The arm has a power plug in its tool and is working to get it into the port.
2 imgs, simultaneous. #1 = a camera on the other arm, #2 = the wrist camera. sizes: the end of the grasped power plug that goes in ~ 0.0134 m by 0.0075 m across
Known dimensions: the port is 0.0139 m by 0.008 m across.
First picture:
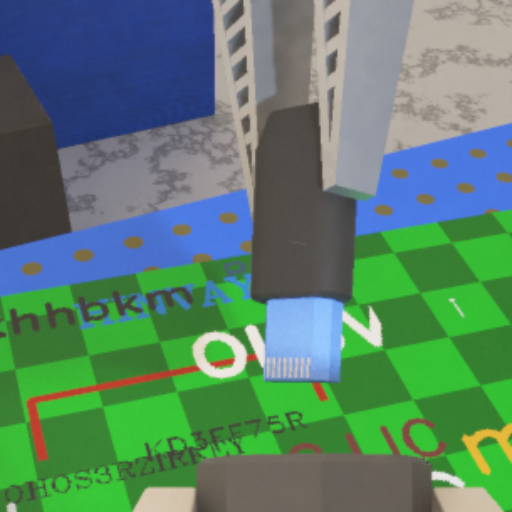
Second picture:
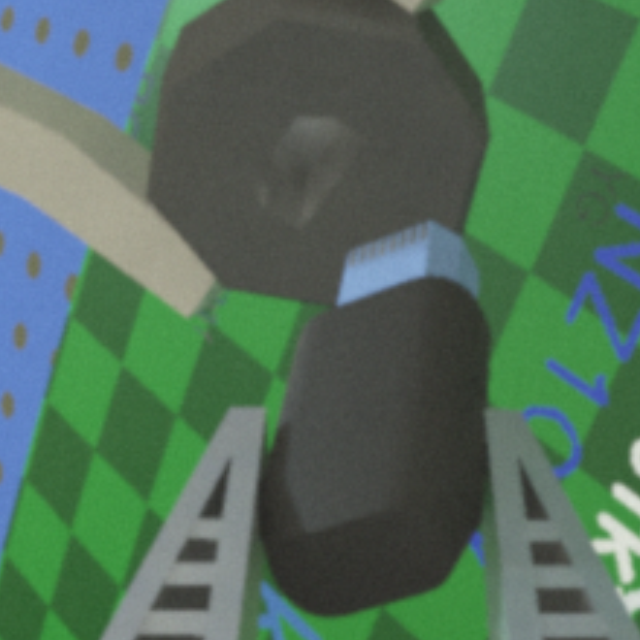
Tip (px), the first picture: [297, 381]
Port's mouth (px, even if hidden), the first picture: [317, 457]
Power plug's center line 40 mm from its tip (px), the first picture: [306, 153]
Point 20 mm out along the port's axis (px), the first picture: [317, 338]
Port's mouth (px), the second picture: [303, 167]
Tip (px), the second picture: [405, 264]
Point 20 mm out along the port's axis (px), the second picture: [293, 257]
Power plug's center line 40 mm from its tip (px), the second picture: [368, 512]
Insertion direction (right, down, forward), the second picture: [0.00, -0.66, 0.75]
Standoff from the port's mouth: 1.43 cm
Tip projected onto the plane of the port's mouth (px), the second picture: [404, 200]
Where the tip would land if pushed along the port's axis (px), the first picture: [297, 460]
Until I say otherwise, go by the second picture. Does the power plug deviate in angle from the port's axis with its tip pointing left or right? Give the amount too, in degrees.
Right, 4.9°
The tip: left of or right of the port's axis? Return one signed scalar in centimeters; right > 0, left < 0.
1.14
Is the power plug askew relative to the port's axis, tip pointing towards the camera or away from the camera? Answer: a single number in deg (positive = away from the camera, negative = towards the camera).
0.4
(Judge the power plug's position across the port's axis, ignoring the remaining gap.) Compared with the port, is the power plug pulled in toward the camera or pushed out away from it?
Pushed out
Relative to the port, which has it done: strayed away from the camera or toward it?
away
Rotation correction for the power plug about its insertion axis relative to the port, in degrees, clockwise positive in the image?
-29.7
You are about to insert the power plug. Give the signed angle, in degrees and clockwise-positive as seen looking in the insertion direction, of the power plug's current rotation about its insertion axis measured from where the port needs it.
+29.7°
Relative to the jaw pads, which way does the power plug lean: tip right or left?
Right
